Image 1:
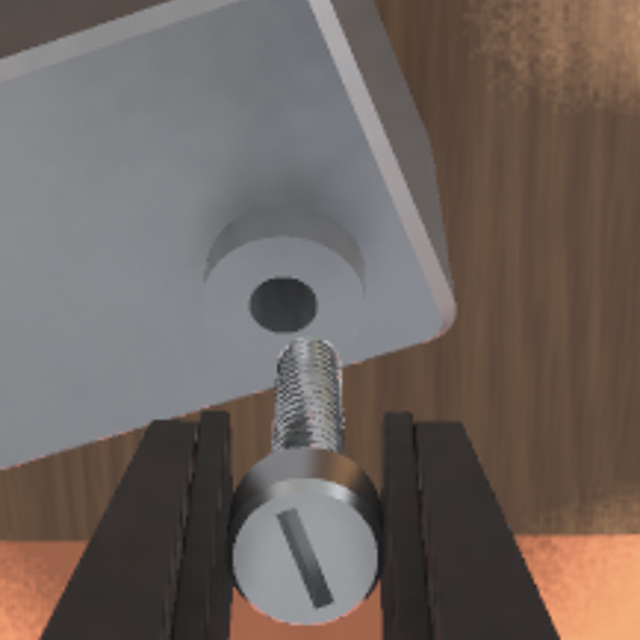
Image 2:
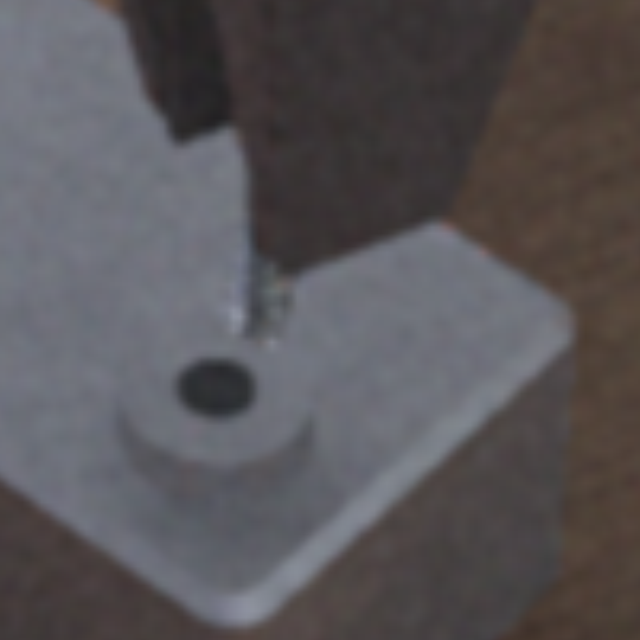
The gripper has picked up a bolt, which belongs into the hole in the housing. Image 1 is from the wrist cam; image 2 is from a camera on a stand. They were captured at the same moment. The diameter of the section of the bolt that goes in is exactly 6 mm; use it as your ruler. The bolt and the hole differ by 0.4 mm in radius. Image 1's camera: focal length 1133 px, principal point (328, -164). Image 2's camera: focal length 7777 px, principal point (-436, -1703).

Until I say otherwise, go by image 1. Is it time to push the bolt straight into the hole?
No. Tilt the bolt's back end 12 degrees away from the viewer, pivoting on its tip. Move the bolt 2.7 mm to the left and 1.8 mm away from the viewer. Then push it straight in.
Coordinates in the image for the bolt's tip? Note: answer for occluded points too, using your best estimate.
(309, 364)
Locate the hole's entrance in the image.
(283, 305)
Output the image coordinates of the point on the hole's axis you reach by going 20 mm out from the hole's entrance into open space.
(274, 473)
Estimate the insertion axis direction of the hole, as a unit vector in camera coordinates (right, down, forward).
[0.00, -0.31, 0.95]
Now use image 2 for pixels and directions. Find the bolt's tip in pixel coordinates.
(252, 321)
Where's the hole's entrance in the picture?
(216, 388)
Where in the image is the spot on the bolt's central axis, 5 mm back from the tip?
(264, 276)
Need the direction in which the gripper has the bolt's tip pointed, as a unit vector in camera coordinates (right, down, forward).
[-0.16, 0.87, 0.46]
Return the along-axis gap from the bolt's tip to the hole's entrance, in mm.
9.7 mm
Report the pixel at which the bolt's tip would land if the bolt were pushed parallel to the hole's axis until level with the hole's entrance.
(250, 403)
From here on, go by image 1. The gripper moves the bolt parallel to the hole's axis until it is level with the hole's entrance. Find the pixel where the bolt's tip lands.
(310, 291)
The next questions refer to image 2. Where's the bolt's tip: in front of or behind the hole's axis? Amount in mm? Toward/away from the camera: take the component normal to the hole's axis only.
in front, 1.5 mm
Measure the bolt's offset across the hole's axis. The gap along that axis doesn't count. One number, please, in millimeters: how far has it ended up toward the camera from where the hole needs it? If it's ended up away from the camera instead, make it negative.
+1.5 mm
